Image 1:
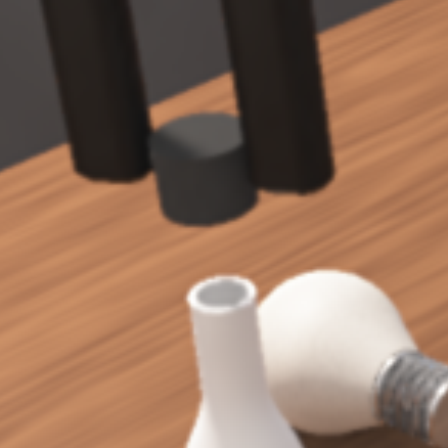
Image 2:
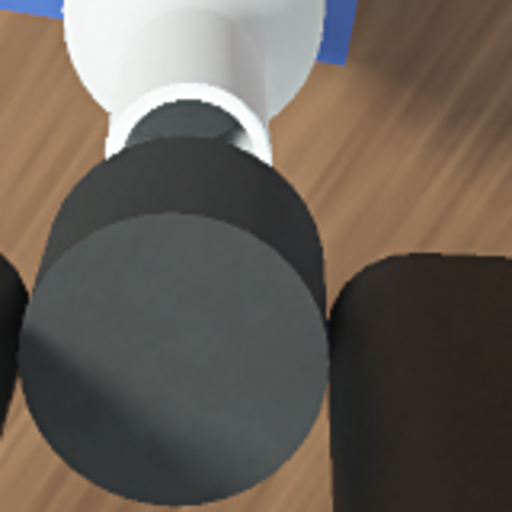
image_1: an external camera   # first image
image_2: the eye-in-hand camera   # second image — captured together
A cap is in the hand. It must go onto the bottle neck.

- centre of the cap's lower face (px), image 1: [210, 203]
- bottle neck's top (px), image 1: [222, 293]
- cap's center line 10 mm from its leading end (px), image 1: [200, 146]
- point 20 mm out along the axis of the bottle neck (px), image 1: [208, 184]
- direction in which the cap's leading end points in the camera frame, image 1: [0.09, 0.84, 0.54]
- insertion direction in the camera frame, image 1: [0.06, 0.83, 0.55]
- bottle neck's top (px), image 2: [188, 164]
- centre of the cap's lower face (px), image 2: [184, 268]
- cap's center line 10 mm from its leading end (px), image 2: [175, 345]
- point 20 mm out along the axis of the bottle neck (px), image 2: [184, 292]
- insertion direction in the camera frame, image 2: [0.00, -0.16, 0.99]
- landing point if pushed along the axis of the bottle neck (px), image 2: [188, 165]
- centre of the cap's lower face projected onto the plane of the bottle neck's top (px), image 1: [222, 293]
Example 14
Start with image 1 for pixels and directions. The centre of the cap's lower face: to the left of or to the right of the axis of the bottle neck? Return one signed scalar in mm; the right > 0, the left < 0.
0.0
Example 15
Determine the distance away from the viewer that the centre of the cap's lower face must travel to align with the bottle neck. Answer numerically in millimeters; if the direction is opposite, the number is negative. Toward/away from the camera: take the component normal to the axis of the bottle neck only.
0.1
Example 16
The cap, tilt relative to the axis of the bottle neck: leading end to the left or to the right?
right
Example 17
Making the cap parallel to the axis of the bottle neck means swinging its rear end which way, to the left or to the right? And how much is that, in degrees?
right, 2°
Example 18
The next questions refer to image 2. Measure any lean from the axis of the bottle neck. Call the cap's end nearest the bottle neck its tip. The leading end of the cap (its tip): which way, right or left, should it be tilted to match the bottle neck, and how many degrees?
Left, 2°
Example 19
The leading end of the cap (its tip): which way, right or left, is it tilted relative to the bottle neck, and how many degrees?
Right, 2°
